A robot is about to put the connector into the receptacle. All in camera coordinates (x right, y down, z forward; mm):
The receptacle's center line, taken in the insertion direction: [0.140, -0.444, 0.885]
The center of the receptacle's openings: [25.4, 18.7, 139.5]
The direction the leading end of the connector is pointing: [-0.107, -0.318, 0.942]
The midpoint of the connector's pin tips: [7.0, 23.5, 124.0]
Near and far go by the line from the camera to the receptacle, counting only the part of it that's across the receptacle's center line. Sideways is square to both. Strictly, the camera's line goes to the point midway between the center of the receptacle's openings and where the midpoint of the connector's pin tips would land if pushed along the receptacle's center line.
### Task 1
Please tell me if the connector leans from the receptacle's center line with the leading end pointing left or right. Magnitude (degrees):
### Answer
14° left
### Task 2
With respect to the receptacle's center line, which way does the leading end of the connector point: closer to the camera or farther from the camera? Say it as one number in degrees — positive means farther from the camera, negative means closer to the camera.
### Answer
8
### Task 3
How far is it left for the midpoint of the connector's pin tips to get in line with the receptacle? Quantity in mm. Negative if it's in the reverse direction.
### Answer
-15.9
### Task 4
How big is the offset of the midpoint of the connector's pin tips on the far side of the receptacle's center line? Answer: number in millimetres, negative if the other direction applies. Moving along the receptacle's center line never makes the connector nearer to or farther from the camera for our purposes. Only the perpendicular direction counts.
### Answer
-2.9
